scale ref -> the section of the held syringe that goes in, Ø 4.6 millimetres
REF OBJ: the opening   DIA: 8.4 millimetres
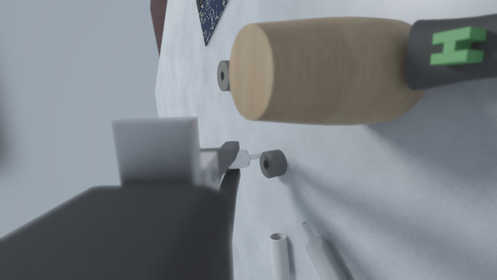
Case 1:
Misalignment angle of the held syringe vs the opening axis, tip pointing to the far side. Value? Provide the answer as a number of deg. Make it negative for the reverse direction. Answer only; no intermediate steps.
0.8

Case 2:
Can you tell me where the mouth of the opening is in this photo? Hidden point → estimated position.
(266, 165)

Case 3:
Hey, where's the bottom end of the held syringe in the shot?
(260, 155)

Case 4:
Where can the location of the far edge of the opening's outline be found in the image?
(263, 165)

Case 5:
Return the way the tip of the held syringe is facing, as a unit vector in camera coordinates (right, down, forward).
[0.88, -0.11, 0.47]

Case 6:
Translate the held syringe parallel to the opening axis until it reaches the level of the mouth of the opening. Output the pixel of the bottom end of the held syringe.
(264, 154)

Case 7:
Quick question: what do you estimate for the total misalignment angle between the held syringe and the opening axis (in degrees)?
1.3 deg
